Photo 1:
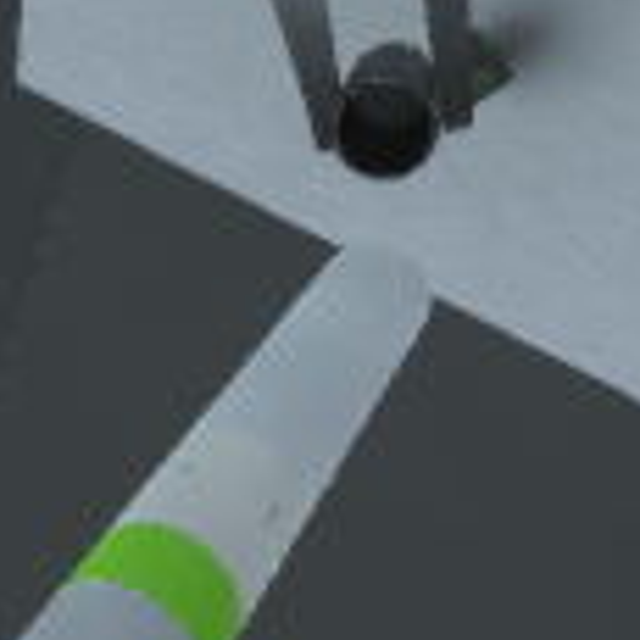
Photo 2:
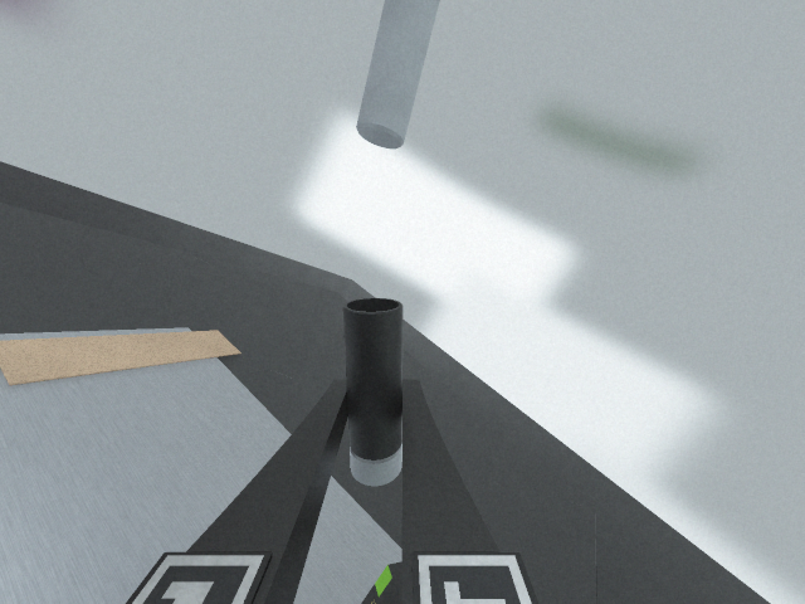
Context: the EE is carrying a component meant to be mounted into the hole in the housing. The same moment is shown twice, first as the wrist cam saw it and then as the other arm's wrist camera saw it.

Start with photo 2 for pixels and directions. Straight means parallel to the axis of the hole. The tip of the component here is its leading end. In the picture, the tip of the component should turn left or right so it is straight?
right
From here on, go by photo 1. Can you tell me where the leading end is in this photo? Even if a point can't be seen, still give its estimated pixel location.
(377, 291)
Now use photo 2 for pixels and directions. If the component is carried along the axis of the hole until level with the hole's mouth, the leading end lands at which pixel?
(381, 294)
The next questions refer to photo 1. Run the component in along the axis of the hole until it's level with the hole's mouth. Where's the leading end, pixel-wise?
(387, 208)
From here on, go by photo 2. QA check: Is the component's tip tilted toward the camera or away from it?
The tip is tilted 4° toward the camera.
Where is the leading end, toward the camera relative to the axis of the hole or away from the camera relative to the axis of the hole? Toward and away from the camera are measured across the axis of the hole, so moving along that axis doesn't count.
away
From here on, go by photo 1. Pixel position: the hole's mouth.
(384, 128)
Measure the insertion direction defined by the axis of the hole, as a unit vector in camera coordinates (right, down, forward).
[0.22, -0.31, 0.92]
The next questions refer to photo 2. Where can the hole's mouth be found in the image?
(373, 304)
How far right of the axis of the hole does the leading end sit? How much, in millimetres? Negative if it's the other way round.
2.9
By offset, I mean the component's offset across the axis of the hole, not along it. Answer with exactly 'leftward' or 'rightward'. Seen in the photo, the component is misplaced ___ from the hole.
rightward
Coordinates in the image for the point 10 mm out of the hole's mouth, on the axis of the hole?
(372, 273)
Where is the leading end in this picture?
(379, 138)
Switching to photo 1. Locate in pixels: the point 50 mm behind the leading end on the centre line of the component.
(252, 467)
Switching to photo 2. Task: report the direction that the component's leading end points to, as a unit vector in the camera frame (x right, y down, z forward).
[-0.26, 0.95, 0.15]
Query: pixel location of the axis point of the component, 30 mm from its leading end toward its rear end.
(403, 37)
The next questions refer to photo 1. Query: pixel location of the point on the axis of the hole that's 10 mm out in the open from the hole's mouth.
(382, 139)
